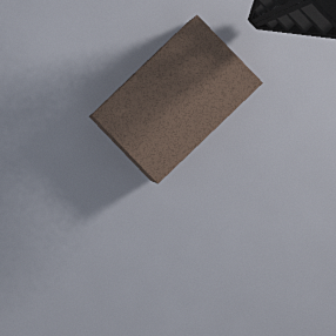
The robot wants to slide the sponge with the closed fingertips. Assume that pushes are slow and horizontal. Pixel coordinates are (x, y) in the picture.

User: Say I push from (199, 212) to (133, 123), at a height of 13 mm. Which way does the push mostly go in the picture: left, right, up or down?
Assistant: up

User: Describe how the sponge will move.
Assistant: It slides, and turns clockwise by about 35° (seen from above).
